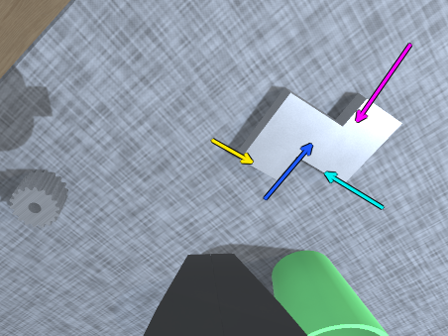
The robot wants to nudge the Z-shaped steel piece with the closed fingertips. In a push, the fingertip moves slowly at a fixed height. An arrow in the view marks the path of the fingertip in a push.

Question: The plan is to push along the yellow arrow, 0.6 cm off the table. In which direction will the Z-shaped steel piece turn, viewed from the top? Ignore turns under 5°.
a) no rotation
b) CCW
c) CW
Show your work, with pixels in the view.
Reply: The push goes from [212, 140] to [250, 161].
In the view, it goes mostly right.
The center of mass is at [316, 138].
The push's line passes below the center of mass.
Pushing right, below the center of mass, turns it counterclockwise.
Answer: b
